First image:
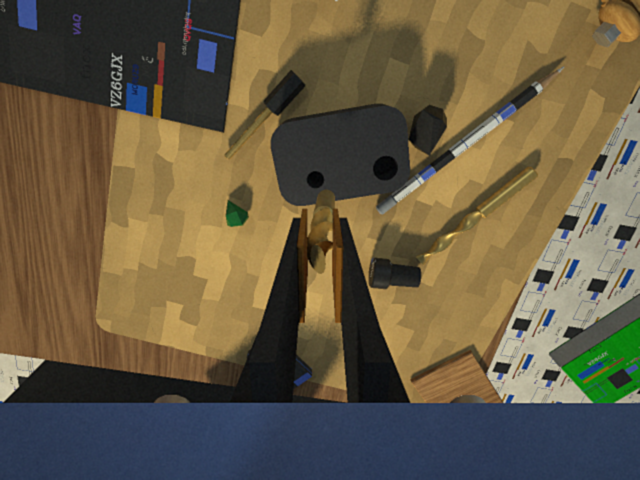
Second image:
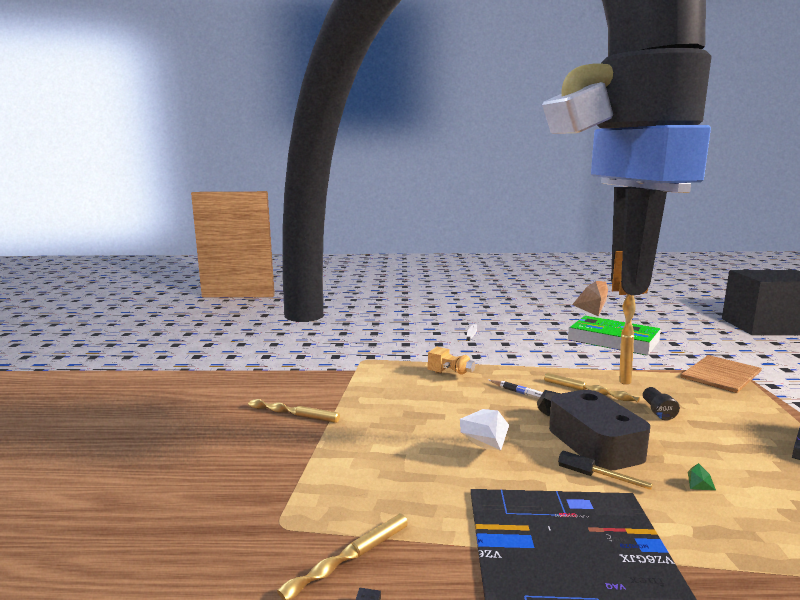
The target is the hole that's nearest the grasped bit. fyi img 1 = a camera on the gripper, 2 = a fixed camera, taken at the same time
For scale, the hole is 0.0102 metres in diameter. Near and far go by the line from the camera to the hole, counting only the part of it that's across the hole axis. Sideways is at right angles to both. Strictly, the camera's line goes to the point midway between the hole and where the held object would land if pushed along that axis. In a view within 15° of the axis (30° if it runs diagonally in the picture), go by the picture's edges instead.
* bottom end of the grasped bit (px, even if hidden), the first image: (326, 198)
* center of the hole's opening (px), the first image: (315, 179)
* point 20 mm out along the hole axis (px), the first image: (315, 188)
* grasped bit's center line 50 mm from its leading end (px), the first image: (322, 223)
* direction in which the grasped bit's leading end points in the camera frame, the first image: [0.04, -0.30, 0.95]
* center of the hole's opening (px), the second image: (622, 418)
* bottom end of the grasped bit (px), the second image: (625, 382)
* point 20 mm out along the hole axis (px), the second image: (624, 394)
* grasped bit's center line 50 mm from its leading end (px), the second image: (628, 322)
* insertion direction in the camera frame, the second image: [0.01, 0.96, 0.26]
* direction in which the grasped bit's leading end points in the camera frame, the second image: [0.09, 0.95, 0.31]
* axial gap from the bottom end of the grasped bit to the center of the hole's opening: 27.5 mm
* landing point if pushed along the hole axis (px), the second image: (621, 414)
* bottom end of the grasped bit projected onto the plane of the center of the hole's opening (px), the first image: (325, 184)
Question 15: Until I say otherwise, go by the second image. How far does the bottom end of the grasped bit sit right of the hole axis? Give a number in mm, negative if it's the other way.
-0.7
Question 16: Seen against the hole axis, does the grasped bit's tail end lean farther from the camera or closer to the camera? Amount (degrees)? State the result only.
closer, 5°
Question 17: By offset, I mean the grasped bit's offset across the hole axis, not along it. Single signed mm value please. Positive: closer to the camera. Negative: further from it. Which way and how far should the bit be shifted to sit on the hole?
6.5
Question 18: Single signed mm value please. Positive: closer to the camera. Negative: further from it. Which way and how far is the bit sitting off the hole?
-6.5
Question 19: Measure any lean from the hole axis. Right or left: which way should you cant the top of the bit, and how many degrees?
Right, 3 degrees
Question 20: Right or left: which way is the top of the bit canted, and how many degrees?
Left, 3 degrees
